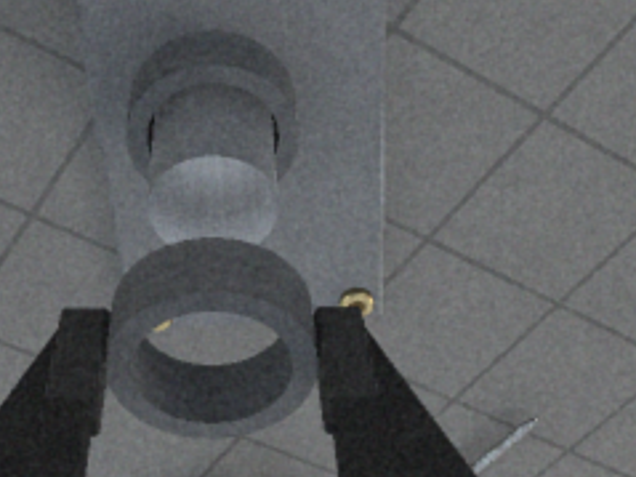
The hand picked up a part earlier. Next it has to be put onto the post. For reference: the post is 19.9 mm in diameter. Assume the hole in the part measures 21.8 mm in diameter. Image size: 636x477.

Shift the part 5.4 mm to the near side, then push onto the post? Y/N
Yes. It's already straight, so go ahead.
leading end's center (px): [212, 312]
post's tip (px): [213, 208]
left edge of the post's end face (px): [147, 209]
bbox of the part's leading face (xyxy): [111, 236, 311, 380]
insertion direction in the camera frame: [-0.03, -0.60, 0.80]
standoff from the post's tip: 16.7 mm
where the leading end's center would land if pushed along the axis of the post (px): [212, 236]
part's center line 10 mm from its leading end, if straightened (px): [212, 364]
